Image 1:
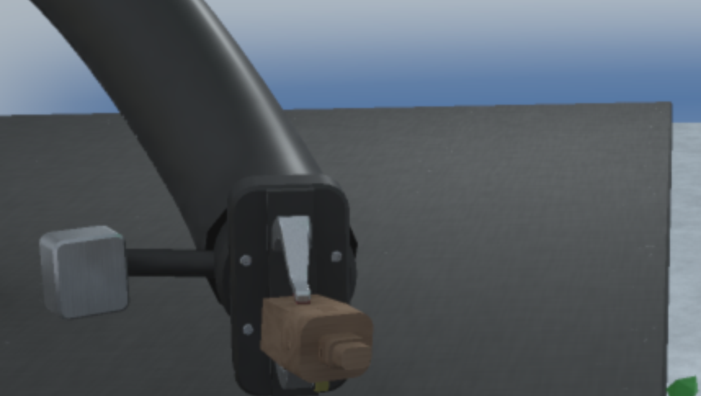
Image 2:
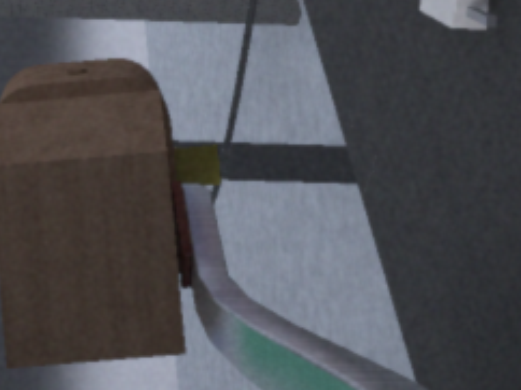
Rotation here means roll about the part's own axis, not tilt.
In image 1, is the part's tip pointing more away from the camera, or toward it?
toward
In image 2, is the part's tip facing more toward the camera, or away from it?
away
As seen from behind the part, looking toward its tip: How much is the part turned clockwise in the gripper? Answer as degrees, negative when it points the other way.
-5
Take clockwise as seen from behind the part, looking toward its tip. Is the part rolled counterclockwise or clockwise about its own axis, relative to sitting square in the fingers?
counterclockwise
